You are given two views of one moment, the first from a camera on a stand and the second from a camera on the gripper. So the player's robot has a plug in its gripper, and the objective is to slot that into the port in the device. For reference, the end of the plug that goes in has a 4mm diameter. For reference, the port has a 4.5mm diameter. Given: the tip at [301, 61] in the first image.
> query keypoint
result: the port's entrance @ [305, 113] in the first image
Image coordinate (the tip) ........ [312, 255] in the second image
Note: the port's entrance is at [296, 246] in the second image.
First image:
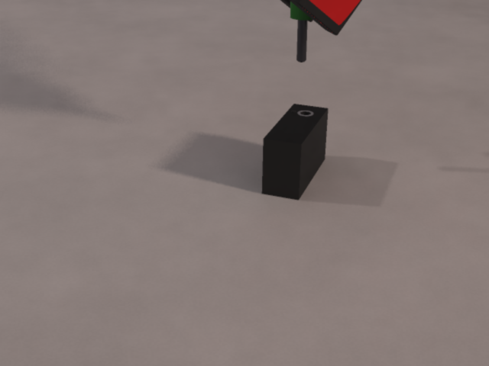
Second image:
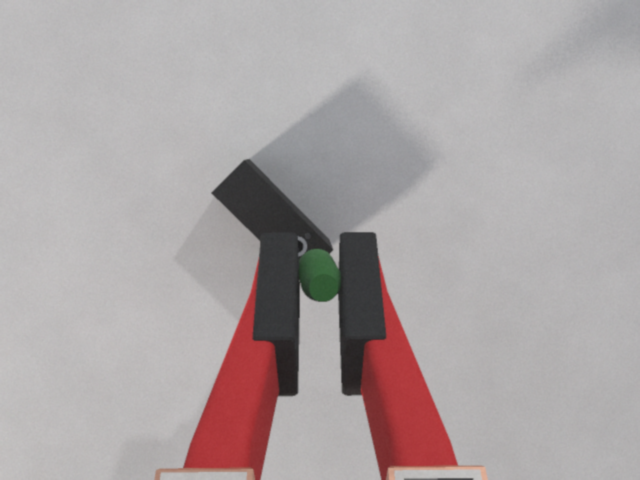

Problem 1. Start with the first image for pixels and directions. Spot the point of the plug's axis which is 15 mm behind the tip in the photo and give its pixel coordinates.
[302, 24]
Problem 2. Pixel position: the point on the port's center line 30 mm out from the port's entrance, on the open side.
[309, 42]
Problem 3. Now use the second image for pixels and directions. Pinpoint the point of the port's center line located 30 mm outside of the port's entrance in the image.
[297, 263]
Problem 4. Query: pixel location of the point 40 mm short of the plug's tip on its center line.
[322, 286]
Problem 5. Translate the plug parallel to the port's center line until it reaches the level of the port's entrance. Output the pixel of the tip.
[310, 244]
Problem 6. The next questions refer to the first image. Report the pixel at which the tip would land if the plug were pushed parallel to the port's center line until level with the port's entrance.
[299, 110]
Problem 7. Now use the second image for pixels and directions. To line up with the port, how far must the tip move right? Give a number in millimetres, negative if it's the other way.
-4
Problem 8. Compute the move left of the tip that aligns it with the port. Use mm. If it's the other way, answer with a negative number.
4
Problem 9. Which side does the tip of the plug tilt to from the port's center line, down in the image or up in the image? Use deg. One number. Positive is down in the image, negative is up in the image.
0
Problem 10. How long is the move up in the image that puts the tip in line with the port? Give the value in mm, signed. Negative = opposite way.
-1
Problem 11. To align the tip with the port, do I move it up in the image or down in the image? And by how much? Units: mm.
down, 1 mm
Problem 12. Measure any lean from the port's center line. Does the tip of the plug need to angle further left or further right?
Further right
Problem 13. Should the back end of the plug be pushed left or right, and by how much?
Left, 2°
